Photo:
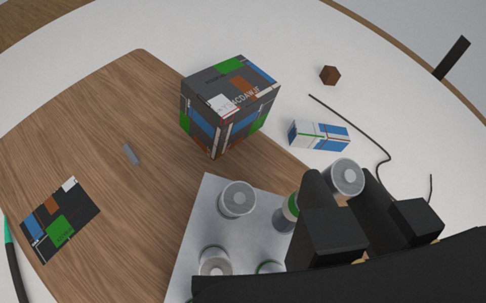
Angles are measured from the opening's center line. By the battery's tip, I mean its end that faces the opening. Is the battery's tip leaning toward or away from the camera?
It's leaning toward the camera.
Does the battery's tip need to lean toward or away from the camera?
It needs to lean away from the camera.
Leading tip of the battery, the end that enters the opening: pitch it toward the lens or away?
Away
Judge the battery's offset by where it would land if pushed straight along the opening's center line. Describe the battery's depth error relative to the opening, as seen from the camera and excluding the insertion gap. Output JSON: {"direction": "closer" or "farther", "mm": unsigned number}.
{"direction": "farther", "mm": 2.2}
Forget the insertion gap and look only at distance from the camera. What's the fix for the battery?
Move it toward the camera.
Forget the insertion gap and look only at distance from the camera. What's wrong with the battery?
Too far from the camera.
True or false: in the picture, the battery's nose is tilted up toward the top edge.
False
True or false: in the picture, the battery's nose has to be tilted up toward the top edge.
True
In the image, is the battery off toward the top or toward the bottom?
Top
